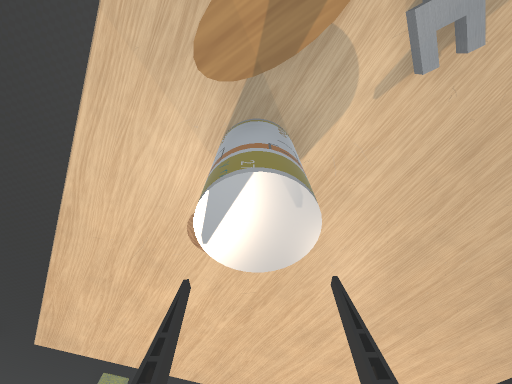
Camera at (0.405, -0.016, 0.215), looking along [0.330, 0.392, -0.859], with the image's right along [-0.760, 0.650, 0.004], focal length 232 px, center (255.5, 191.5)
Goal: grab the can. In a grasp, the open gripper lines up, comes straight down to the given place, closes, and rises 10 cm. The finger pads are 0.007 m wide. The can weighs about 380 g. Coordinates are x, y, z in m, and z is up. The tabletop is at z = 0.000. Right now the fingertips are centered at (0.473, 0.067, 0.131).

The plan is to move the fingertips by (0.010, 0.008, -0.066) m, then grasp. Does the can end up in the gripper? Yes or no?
No
